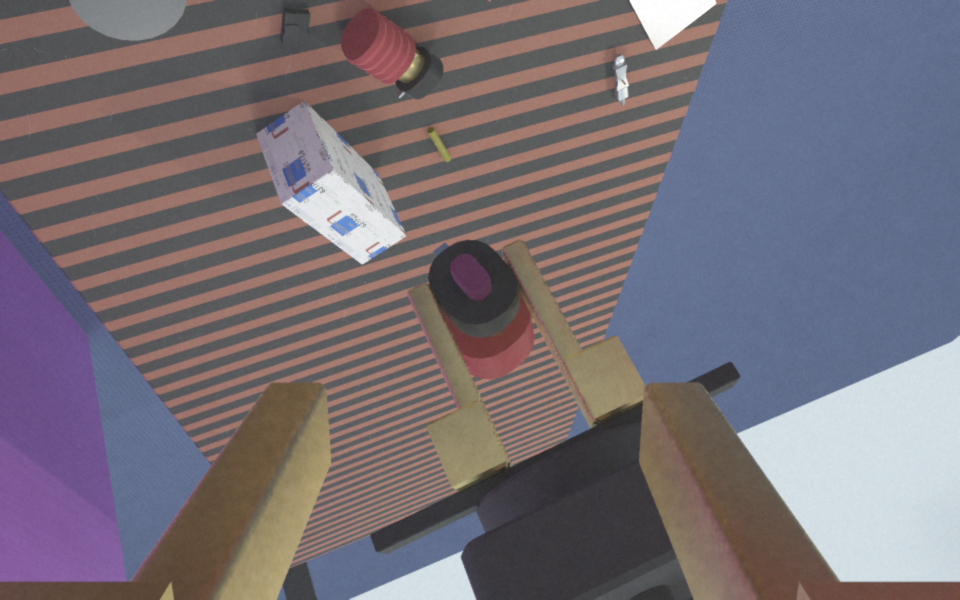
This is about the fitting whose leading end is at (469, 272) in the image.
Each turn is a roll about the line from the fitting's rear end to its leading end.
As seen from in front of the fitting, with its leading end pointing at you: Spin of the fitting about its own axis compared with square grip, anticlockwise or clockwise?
anticlockwise
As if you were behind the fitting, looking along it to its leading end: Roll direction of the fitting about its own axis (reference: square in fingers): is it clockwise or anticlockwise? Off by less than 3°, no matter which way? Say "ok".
clockwise
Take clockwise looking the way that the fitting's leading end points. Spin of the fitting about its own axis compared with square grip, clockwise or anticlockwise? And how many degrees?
clockwise, 13.7°
